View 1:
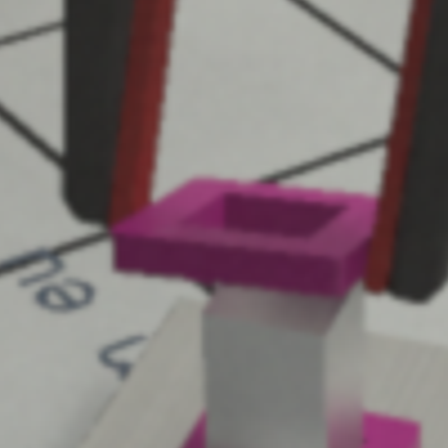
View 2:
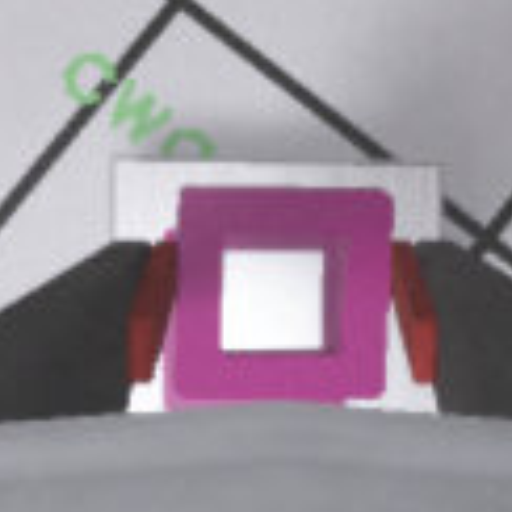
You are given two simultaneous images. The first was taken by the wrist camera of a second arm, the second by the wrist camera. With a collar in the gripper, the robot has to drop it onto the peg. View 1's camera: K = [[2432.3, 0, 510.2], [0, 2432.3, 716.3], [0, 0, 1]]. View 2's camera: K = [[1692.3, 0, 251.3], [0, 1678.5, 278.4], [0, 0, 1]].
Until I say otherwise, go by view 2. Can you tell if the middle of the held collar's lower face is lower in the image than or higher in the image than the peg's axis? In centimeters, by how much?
0.17 cm higher

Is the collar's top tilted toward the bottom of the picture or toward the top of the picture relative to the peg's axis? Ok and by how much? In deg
16° down

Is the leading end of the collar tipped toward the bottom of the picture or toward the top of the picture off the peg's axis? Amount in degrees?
16° up

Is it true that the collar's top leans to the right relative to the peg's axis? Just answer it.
yes

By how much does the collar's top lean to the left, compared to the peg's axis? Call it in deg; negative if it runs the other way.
-4
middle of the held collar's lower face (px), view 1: [265, 255]
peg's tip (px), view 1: [283, 290]
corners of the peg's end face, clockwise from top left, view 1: [244, 247], [364, 269], [325, 337], [200, 313]
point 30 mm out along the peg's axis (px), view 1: [278, 14]
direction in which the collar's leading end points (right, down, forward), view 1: [-0.04, 0.90, 0.44]
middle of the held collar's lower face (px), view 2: [279, 289]
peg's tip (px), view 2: [265, 307]
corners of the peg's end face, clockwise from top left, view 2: [209, 250], [322, 252], [321, 364], [208, 362]
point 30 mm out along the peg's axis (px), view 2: [284, 285]
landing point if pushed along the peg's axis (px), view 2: [276, 292]
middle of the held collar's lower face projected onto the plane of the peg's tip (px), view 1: [266, 297]
